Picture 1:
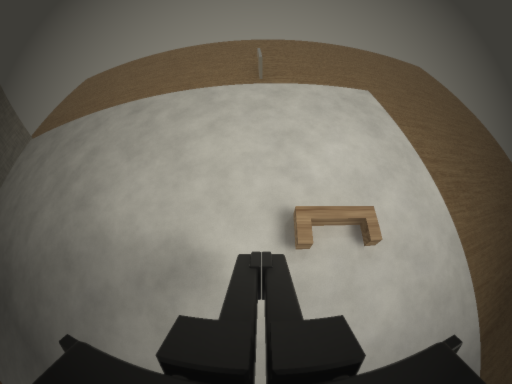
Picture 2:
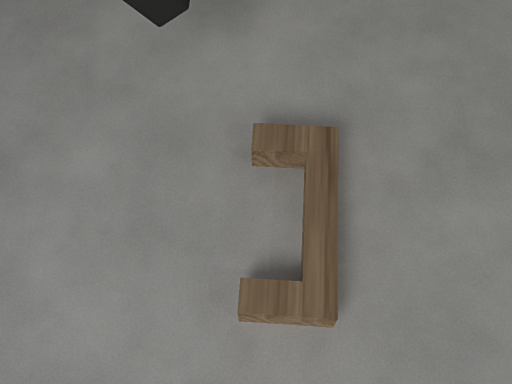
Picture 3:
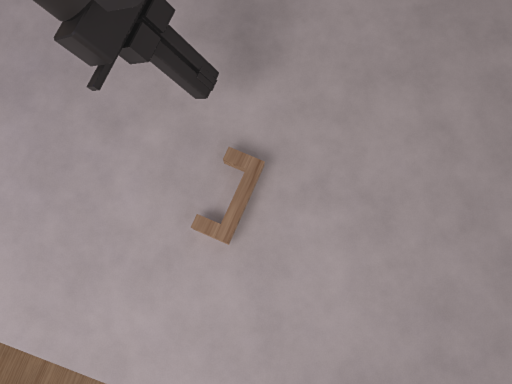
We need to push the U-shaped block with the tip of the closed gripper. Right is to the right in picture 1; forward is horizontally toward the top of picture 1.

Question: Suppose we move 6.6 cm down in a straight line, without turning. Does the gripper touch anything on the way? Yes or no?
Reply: Yes
